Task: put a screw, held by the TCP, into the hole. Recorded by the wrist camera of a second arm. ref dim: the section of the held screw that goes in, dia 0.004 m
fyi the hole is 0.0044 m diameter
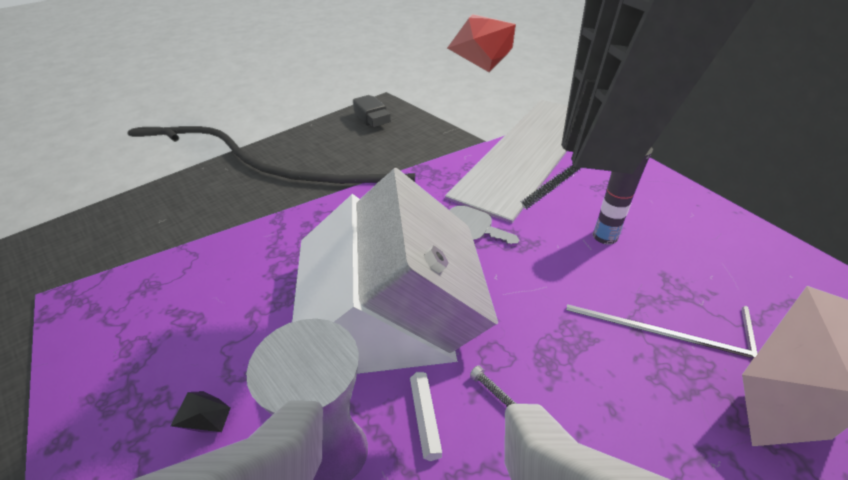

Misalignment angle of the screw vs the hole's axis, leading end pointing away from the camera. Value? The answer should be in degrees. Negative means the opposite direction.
0
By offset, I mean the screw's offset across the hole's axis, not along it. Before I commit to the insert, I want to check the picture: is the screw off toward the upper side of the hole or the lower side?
It's off toward the lower side in the picture.
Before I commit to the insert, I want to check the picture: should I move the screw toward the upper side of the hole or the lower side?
Move it toward the upper side in the picture.
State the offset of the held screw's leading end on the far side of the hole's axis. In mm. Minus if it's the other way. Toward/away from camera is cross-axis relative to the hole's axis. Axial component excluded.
-10
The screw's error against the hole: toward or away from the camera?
Toward
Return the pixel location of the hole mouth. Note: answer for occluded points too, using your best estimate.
[440, 256]
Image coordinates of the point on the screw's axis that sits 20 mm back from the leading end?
[574, 167]
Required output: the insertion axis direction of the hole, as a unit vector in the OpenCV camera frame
[-0.73, 0.57, 0.39]
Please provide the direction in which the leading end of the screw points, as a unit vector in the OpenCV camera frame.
[-0.73, 0.57, 0.39]
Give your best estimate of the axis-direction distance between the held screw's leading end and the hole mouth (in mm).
39 mm
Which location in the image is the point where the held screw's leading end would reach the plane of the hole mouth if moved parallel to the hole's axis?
[436, 269]
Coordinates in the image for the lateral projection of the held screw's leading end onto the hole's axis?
[522, 194]
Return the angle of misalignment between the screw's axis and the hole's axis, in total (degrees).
0°
